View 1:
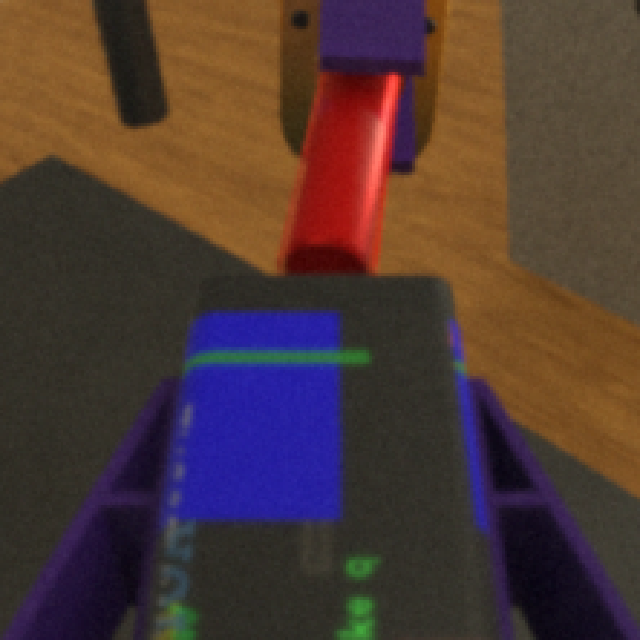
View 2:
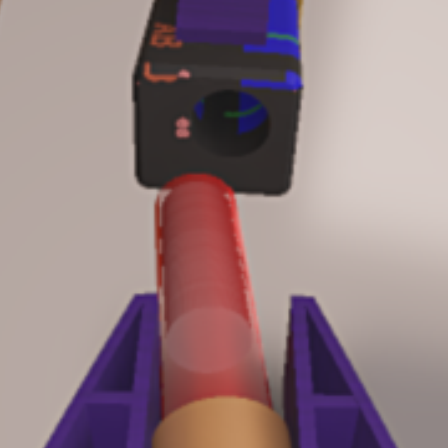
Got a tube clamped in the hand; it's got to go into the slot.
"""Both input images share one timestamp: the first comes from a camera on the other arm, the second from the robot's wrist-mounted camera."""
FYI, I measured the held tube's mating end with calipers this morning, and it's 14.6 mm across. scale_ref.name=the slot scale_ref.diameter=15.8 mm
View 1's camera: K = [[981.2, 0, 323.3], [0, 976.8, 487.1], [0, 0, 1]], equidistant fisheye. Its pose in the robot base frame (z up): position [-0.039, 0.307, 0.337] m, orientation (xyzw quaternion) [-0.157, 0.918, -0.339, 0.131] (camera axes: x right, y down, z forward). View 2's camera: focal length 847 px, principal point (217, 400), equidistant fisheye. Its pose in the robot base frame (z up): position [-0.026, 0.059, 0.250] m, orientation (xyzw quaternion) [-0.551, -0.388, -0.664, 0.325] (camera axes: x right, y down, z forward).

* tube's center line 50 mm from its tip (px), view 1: (357, 94)
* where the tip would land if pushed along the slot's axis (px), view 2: (203, 136)
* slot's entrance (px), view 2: (230, 124)
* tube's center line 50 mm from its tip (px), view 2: (216, 407)
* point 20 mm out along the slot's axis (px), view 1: (347, 259)
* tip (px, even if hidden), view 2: (195, 206)
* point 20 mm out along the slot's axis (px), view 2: (225, 184)
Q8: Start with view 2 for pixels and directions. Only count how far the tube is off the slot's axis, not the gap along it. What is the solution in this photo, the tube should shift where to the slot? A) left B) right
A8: B
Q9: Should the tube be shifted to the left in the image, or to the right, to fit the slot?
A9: It should be shifted to the right.
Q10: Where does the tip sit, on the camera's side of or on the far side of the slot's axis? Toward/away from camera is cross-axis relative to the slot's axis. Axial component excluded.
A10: far side
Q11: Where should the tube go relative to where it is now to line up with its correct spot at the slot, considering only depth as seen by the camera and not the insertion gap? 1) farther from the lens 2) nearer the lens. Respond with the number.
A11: 2
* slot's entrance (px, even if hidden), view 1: (350, 352)
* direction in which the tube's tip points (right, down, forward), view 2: [-0.08, -0.70, 0.71]
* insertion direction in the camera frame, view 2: [0.05, -0.78, 0.63]
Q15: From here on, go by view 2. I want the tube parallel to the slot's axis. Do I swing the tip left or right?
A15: right
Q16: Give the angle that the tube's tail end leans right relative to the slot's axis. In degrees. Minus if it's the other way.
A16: +7
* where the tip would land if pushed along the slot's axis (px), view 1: (324, 381)
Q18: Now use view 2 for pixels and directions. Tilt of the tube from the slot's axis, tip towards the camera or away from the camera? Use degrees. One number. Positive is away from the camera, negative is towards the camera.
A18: +7
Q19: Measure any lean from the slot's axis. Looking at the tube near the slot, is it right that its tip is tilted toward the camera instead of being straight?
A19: No
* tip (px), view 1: (324, 277)
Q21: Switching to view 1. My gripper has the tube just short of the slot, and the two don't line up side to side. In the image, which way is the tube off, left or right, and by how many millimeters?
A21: Left, 3.3 mm
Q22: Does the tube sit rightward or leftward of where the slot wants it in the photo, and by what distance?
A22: Leftward, 3.3 mm
